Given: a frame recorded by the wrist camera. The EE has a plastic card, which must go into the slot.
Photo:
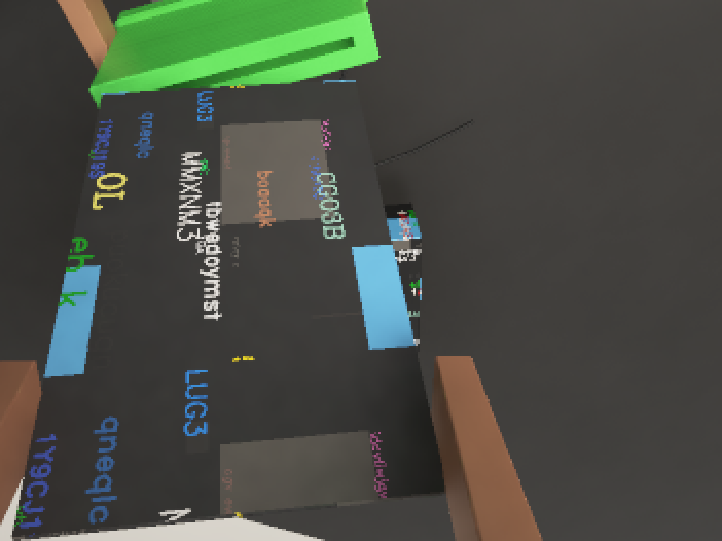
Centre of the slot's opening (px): (234, 74)
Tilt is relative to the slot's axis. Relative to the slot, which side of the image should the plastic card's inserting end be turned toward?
Right
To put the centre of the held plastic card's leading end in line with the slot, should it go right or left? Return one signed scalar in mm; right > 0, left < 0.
0
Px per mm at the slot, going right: 4.5
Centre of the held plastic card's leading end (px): (230, 87)
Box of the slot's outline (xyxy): [115, 37, 355, 110]
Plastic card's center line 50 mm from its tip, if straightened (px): (213, 238)
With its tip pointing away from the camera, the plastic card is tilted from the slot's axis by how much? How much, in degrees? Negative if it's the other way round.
-10
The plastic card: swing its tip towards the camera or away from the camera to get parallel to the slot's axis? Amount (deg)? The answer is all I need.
Away, 10°
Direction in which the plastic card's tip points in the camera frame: [-0.10, -0.66, 0.75]
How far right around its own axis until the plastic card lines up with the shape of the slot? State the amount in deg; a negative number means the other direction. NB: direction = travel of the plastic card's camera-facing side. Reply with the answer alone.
-15
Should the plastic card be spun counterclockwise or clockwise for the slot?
Counterclockwise
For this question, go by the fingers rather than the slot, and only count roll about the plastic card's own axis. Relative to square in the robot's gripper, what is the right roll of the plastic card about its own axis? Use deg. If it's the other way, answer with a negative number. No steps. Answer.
1
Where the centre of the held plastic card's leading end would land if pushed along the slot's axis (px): (232, 71)
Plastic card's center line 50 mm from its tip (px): (233, 278)
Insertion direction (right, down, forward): [-0.06, -0.51, 0.86]
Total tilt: 11°
